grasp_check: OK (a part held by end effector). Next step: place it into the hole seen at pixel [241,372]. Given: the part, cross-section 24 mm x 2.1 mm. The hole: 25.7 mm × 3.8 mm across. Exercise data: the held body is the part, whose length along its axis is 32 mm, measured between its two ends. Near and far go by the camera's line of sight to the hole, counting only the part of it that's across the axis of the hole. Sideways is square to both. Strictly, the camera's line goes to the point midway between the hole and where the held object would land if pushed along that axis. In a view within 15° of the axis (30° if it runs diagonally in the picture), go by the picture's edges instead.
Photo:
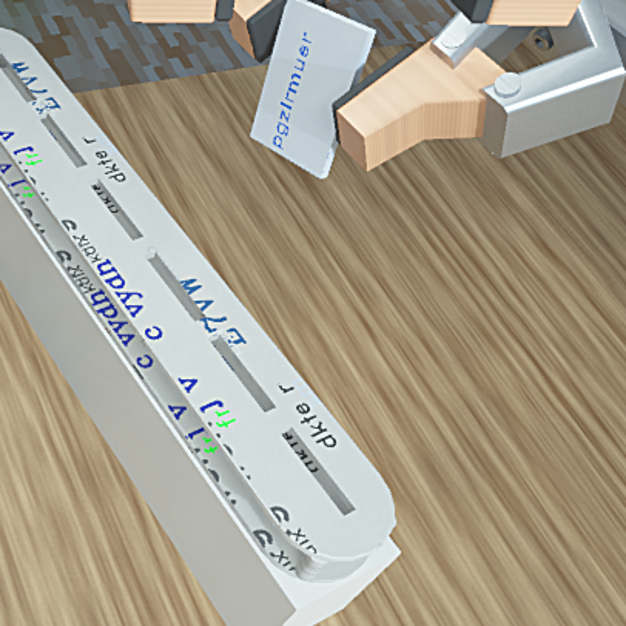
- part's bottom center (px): [286, 156]
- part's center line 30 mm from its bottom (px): [327, 22]
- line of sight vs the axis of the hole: 39 deg
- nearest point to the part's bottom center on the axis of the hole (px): [299, 250]
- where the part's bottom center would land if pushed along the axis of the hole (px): [234, 285]
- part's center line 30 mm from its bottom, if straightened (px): [333, 42]

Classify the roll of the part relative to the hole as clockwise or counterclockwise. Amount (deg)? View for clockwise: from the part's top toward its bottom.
0 deg

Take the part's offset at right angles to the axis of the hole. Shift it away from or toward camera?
Toward

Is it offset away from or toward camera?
Away

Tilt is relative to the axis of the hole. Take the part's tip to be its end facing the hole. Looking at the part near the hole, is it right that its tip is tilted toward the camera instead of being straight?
Yes
